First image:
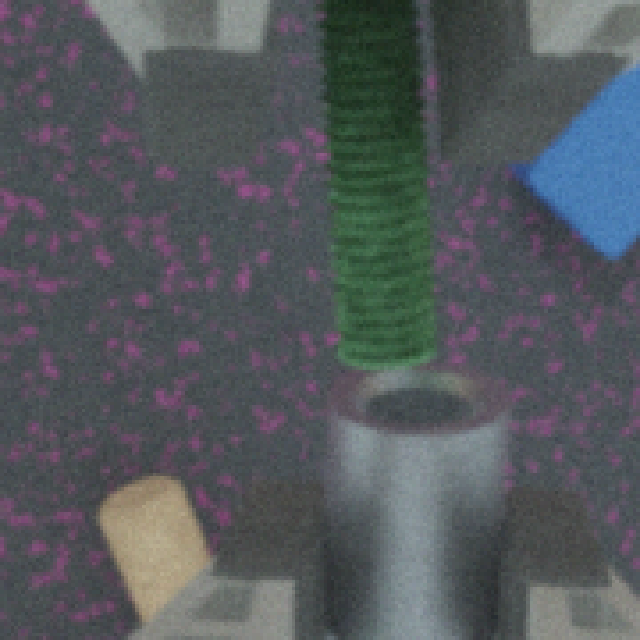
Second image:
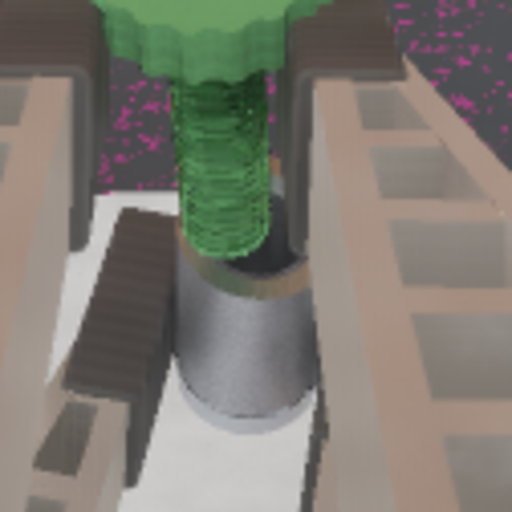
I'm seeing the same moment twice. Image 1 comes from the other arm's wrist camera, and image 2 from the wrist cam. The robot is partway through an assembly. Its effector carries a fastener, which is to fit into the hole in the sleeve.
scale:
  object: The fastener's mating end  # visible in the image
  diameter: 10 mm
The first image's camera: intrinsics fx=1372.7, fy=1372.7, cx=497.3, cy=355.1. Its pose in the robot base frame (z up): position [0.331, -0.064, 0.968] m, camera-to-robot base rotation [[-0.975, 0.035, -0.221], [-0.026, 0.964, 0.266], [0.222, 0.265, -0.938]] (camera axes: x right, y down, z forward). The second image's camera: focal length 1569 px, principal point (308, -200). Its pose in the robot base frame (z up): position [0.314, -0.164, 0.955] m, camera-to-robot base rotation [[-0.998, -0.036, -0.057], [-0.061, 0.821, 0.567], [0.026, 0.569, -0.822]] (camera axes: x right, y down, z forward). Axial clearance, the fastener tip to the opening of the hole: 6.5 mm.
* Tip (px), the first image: (388, 353)
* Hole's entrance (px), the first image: (419, 395)
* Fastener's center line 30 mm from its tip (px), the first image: (370, 41)
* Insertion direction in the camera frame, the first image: [-0.05, 0.92, 0.38]
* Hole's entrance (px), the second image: (260, 225)
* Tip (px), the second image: (226, 222)
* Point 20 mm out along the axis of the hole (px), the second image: (268, 118)
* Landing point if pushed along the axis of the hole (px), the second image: (224, 255)
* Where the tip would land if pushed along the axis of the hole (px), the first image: (386, 413)
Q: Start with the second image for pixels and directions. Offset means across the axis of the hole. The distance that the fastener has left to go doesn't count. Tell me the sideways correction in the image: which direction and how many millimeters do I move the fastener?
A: Right, 3.8 mm
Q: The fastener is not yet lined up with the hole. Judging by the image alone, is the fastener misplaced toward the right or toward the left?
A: Toward the left
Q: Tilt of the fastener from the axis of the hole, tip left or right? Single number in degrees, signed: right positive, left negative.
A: 4
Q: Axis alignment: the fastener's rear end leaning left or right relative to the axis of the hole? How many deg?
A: Left, 4°
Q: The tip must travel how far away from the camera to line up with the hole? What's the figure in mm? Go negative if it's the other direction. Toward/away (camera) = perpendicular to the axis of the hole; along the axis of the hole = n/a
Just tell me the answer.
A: 4.2
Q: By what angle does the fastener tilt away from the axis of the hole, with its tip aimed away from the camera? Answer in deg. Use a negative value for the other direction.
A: -3
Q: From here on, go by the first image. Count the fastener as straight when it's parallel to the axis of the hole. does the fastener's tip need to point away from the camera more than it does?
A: yes
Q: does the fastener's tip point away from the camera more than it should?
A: no
